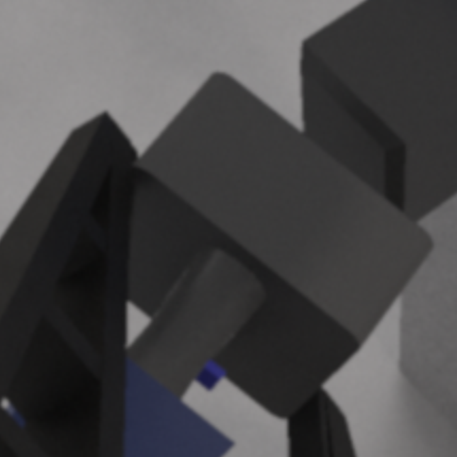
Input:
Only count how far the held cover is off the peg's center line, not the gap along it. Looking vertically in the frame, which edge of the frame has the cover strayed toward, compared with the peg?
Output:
The bottom edge

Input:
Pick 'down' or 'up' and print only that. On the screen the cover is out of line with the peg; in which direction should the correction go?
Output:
up

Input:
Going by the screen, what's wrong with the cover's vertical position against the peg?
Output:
It's low

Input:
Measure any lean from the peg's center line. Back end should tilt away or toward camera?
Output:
away

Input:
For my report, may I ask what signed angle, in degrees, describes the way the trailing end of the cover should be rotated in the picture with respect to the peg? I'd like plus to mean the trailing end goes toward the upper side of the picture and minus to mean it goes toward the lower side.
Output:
+15°

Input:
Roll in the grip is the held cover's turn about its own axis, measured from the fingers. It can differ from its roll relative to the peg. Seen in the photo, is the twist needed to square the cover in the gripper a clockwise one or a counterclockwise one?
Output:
It's a clockwise twist.

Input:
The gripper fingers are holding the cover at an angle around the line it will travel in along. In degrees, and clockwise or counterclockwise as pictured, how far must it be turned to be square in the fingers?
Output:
30 degrees, clockwise

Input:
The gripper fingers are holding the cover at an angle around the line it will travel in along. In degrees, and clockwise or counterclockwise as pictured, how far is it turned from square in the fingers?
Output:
30 degrees, counterclockwise

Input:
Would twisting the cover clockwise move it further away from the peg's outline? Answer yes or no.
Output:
Yes

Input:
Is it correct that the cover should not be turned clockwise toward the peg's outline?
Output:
Yes

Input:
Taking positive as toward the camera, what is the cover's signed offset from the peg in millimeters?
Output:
+1.1 mm

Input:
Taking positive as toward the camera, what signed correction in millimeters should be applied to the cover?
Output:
-1.1 mm

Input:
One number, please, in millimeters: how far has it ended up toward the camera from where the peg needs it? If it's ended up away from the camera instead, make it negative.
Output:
+1.1 mm
